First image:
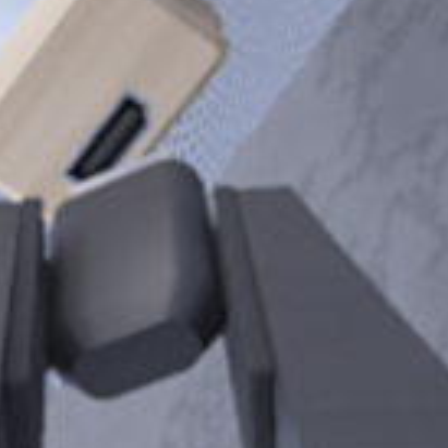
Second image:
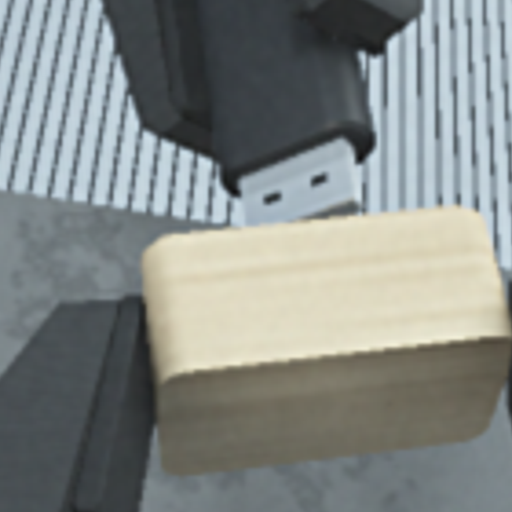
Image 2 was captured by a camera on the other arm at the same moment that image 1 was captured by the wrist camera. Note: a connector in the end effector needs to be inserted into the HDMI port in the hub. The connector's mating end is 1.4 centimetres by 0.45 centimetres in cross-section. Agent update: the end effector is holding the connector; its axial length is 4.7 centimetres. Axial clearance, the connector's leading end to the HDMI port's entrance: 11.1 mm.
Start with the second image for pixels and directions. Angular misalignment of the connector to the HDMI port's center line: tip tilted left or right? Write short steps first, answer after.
Tip at (308, 227)
30 mm back along its center line: (275, 32)
If it were straight, that would be at (269, 33)
The difference has a component of 6.3 px right
At about 7.87 px/mm, that's 6.3 / 7.87 = 0.8 mm
Its tail end leans asin(0.8 / 30) = 2° that way, so its tip points left
So: Left
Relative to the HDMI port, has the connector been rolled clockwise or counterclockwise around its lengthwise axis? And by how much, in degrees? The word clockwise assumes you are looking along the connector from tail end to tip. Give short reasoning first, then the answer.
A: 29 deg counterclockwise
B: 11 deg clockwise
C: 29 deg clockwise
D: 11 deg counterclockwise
Across its tip, its midline runs from (256, 247) to (362, 206)
Matched to the HDMI port, that would run from (249, 232) to (367, 222)
So it's rolled about 29° clockwise
So: C
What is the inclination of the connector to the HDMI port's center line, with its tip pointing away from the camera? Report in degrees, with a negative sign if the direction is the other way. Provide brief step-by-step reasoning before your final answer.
Tip at (308, 227)
30 mm back along its center line: (275, 32)
If it were straight, that would be at (269, 33)
The difference has a component of 0.8 px farther from the camera
At about 5.14 px/mm, that's 0.8 / 5.14 = 0.2 mm
Its tail end leans asin(0.2 / 30) = 0° that way
So: 0
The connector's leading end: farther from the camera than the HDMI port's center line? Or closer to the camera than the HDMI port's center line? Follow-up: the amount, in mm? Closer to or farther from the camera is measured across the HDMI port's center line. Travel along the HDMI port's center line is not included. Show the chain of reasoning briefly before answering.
The second image: tip at (308, 227), HDMI port at (328, 297)
The first image: tip at (126, 181), HDMI port at (110, 143)
Let g be the gap along the axis, d the offset away from the second image's camera, and s the offset to the right in the second image
s ≈ -0.6 mm
In the second image it looks 8.5 mm out along the axis: 0.86 g - 0.51 d = 8.5
In the first image it looks 5.0 mm out along the axis: 0.35 g + 0.73 d + 0.59 s = 5.0
Solving: g = 11.1 mm, d = 2.0 mm
So: 2.0 mm farther
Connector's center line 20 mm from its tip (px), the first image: (130, 247)
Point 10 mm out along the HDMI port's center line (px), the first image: (112, 170)
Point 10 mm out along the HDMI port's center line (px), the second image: (313, 224)
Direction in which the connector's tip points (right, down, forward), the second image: [0.13, 0.86, -0.50]
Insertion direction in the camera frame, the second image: [0.16, 0.85, -0.50]
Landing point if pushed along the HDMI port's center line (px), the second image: (325, 307)
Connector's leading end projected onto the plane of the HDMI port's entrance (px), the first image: (123, 151)
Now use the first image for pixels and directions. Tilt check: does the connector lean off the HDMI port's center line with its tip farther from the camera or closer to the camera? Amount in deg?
1 deg closer
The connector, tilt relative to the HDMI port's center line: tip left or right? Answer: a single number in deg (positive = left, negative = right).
-1
